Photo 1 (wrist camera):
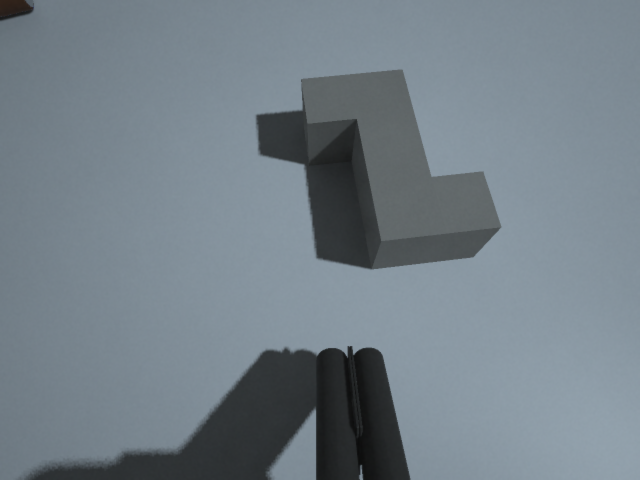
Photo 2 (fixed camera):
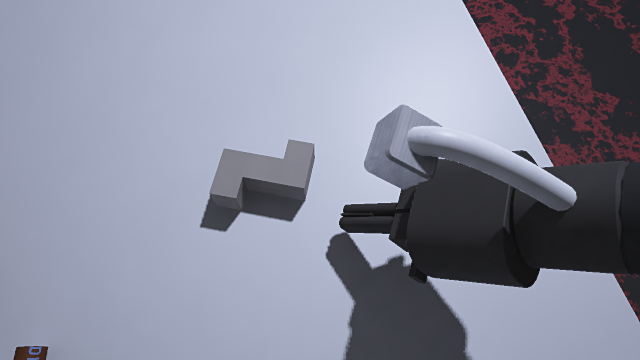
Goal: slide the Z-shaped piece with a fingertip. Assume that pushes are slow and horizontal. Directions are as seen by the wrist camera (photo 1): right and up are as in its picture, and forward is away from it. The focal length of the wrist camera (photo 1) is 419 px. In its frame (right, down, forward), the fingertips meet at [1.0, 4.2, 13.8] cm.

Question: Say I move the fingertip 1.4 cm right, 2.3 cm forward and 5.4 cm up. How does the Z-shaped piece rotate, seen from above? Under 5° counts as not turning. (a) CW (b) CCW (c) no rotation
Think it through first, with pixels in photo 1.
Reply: The push goes from [349, 367] to [381, 207].
In photo 1, it goes mostly up.
The center of mass is at [387, 168]. Projected to the push's height, it's at [390, 157].
The push's line passes through the center of mass.
Pushing up, through the center of mass, slides it with almost no turn.
Answer: c

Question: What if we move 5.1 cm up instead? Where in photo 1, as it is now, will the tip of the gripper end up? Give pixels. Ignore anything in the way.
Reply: [349, 211]
